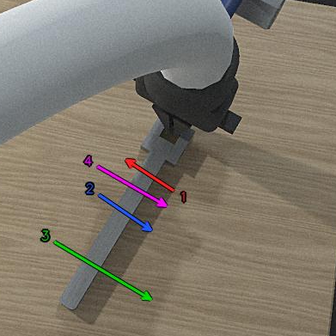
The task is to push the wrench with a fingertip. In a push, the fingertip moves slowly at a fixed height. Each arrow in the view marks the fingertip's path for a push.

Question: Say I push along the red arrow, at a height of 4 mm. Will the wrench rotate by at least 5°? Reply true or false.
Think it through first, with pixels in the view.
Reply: The push goes from (173, 190) to (126, 160).
In the view, it goes mostly left.
The center of mass is at (128, 203).
The push's line passes above the center of mass.
Pushing left, above the center of mass, turns it counterclockwise.
Answer: true
